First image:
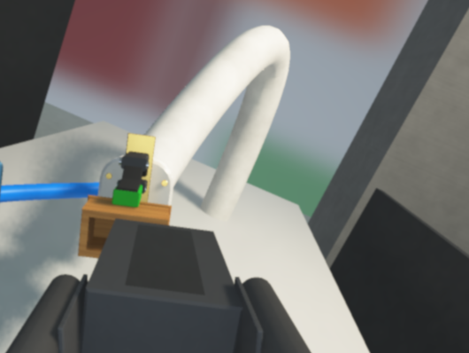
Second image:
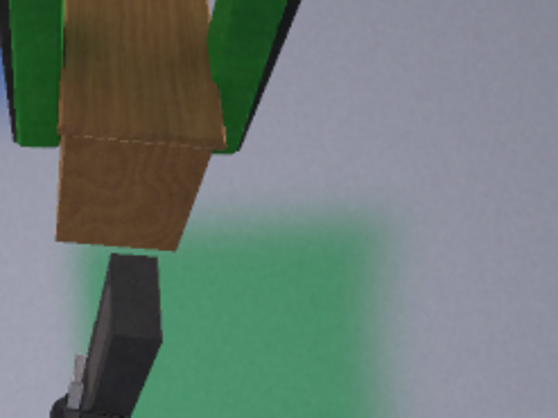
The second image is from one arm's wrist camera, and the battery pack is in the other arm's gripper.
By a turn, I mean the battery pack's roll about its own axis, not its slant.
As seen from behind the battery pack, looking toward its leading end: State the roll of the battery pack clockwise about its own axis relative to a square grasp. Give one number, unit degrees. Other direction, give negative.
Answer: +6.8
